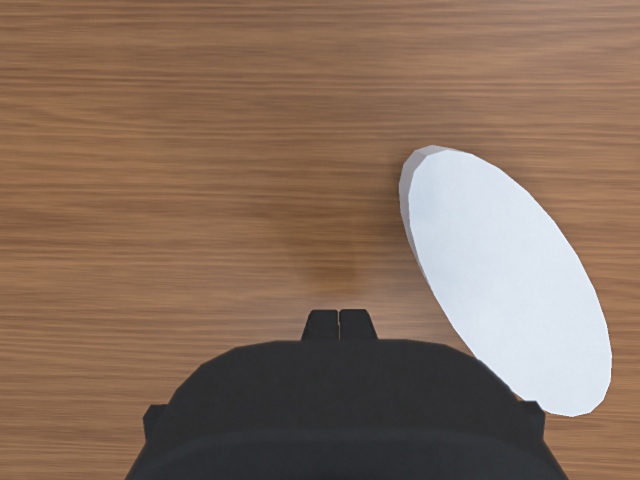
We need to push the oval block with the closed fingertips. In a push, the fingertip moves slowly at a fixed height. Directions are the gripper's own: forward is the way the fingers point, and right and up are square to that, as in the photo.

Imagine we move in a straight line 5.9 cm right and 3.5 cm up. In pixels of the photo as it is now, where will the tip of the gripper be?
(514, 224)

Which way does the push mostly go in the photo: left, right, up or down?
right

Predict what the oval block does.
It slides, and turns clockwise by about 40° (seen from above).

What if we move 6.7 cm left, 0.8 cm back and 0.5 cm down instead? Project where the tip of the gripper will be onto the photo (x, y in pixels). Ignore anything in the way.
(145, 352)

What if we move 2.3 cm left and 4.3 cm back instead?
(255, 394)
